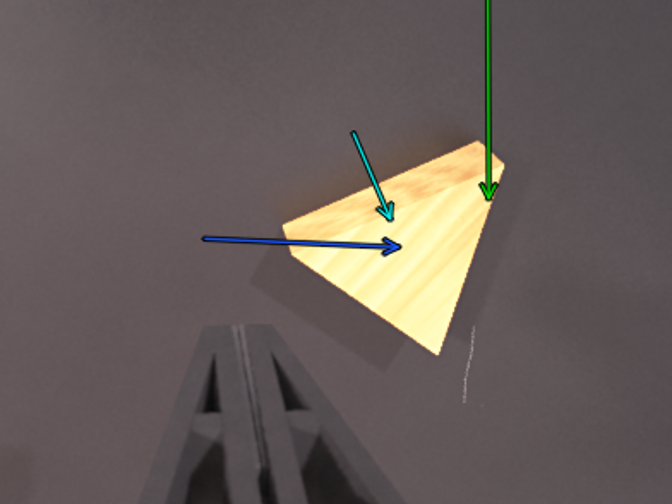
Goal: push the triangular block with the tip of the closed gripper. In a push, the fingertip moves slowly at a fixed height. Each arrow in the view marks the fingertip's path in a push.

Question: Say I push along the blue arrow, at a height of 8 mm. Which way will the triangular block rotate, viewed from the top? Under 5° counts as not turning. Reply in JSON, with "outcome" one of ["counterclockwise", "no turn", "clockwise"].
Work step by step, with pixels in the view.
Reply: The push goes from (204, 238) to (398, 247).
In the view, it goes mostly right.
The center of mass is at (401, 246).
The push's line passes through the center of mass.
Pushing right, through the center of mass, slides it with almost no turn.
Answer: {"outcome": "no turn"}
